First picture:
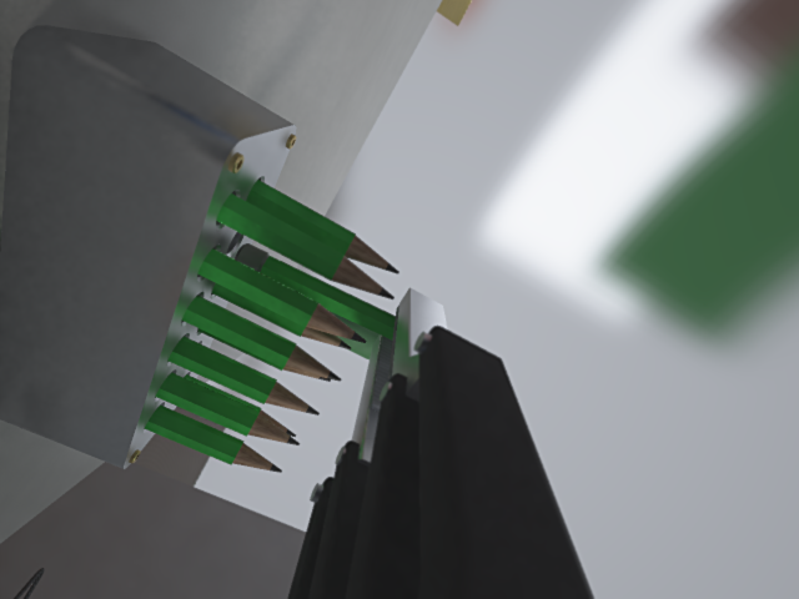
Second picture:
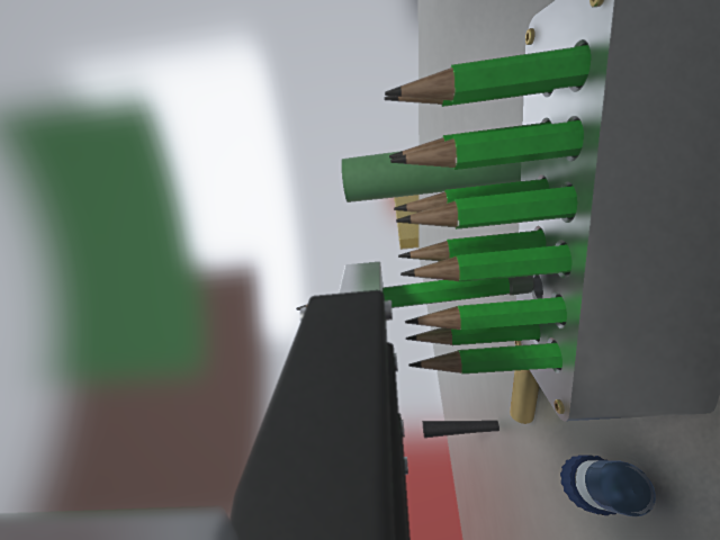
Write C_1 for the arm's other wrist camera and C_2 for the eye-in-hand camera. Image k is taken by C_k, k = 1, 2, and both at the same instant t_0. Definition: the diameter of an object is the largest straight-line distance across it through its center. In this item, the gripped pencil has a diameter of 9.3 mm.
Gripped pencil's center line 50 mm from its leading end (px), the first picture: (375, 319)
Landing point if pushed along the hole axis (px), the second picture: (537, 279)
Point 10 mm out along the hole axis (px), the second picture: (509, 290)
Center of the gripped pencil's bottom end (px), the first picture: (239, 254)
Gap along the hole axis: 2 mm

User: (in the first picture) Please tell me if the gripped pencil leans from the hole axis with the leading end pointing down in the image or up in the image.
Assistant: Down

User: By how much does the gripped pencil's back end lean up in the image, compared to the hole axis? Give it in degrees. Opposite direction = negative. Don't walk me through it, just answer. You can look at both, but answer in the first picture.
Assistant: 2
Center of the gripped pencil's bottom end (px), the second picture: (531, 280)
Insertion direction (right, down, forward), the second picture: [0.99, -0.09, -0.09]
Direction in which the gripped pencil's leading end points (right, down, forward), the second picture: [0.99, -0.13, -0.11]
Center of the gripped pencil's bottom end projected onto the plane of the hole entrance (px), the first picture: (232, 250)

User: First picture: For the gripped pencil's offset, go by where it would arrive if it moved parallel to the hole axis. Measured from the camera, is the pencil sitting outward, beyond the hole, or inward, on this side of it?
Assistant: Outward

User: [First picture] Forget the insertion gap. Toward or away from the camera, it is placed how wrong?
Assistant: Too far away from the camera
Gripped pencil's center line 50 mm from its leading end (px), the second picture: (397, 296)
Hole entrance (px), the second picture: (536, 287)

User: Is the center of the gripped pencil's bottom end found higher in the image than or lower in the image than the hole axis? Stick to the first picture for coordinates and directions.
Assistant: Lower

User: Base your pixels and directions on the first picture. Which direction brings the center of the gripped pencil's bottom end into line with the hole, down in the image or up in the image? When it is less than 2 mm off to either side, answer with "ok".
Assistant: Up

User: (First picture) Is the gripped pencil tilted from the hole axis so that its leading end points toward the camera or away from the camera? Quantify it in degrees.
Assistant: Away, 1 degree
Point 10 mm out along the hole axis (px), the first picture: (265, 256)
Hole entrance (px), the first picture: (236, 241)

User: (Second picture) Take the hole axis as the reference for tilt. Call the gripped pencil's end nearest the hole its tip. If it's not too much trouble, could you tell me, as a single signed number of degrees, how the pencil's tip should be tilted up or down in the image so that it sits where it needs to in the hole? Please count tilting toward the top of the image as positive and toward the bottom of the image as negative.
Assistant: -2°

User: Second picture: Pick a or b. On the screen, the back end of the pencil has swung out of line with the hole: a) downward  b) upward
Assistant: a
